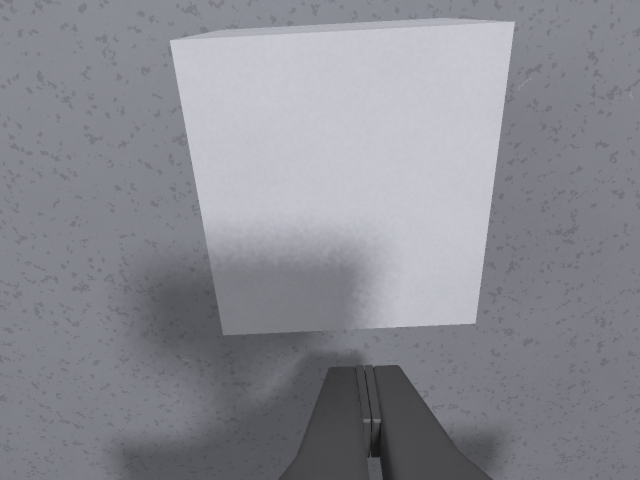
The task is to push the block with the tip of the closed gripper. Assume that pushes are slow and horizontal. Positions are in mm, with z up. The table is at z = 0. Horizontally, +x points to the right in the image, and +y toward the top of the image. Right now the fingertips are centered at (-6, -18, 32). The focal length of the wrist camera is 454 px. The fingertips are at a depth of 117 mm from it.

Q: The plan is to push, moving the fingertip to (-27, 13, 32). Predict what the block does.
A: It slides, and turns clockwise by about 10° (seen from above).
